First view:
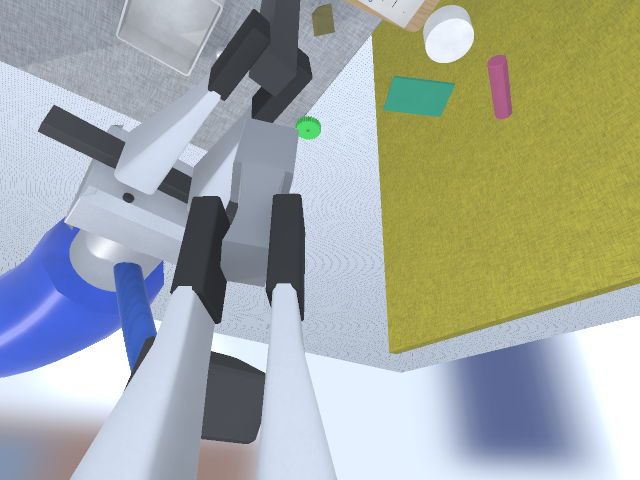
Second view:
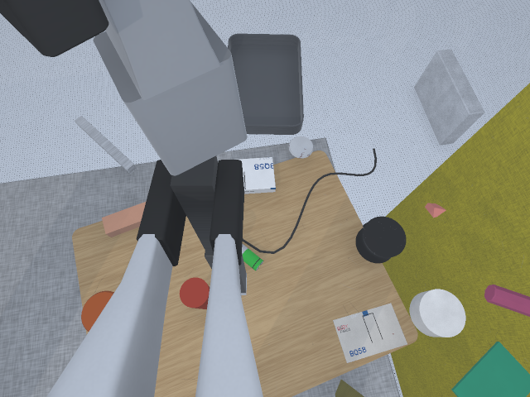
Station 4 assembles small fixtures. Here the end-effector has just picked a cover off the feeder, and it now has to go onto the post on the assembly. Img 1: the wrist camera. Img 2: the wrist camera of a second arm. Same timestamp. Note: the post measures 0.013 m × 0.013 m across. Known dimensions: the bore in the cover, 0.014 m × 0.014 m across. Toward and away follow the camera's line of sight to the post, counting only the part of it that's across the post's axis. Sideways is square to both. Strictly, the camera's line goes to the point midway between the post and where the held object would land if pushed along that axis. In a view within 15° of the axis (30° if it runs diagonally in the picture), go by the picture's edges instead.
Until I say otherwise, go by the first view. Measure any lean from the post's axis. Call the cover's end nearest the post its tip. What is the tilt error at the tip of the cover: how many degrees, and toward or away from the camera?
2° away from the camera
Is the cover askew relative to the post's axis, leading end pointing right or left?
right
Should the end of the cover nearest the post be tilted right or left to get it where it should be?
left
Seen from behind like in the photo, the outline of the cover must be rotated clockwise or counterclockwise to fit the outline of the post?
clockwise
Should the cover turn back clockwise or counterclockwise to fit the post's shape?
clockwise
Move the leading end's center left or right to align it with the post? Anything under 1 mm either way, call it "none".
left
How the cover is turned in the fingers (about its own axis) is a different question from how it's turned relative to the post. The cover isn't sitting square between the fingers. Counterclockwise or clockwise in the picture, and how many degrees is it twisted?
Clockwise, 15°
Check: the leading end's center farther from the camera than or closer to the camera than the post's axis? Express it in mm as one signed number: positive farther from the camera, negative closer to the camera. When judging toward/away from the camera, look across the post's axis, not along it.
+9.4
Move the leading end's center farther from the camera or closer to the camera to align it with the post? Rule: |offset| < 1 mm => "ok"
closer
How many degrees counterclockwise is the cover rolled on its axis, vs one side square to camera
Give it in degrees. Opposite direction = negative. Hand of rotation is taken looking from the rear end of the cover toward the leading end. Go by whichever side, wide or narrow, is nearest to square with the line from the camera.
+1
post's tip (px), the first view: (272, 76)
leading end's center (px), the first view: (269, 144)
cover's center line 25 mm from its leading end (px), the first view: (259, 194)
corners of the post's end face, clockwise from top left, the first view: (269, 52), (296, 75), (275, 97), (248, 76)
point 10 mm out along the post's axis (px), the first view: (270, 91)
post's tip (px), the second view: (193, 167)
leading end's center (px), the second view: (194, 129)
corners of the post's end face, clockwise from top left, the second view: (175, 150), (215, 150), (212, 185), (170, 185)
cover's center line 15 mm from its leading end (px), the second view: (173, 79)
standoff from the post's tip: 27.5 mm
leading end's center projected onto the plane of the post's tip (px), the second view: (211, 187)
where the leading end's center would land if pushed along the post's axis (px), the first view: (274, 97)
